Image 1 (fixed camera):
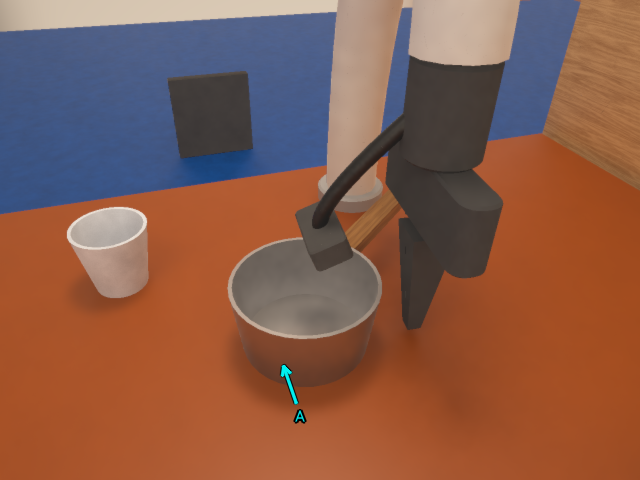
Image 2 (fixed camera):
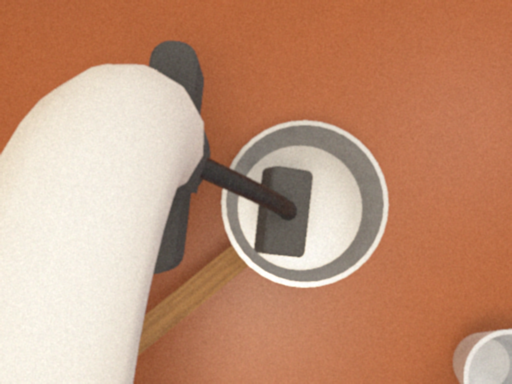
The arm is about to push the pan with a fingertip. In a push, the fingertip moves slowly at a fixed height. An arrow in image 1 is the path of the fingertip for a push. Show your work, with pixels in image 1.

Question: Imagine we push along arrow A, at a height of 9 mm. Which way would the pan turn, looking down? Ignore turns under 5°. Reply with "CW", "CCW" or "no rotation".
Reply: Center of mass: (310, 310)
Path: (296, 402) to (283, 366)
Looking along the push, its line passes 38 mm left of the center of mass.
Pushing on the left turns it clockwise.
Answer: CW
